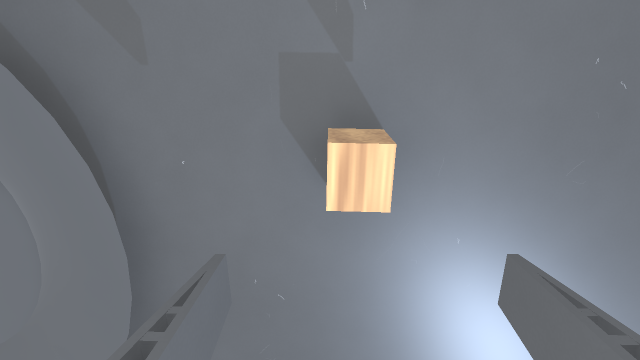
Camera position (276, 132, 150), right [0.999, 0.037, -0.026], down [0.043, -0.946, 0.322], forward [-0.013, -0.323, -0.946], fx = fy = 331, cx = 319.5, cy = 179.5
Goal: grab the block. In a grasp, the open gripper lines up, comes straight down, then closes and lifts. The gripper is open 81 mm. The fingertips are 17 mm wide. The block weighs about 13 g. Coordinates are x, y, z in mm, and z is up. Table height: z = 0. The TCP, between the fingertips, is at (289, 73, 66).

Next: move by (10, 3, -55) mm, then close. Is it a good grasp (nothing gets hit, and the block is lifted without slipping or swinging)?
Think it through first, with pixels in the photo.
Open fingertips: (285, 200) and (465, 199)
Their height above the table: 11 mm
Way in: clear.
The fingers overlap it by 20 mm from their tips.
Width at the pads: 25 mm
Once gripped, the pads press on it head-on.
Weight: about 13 g
Center of mass: (356, 167), 13 mm horizontally from the middle of where it's gripped
The pads can hold that.
Answer: Yes.
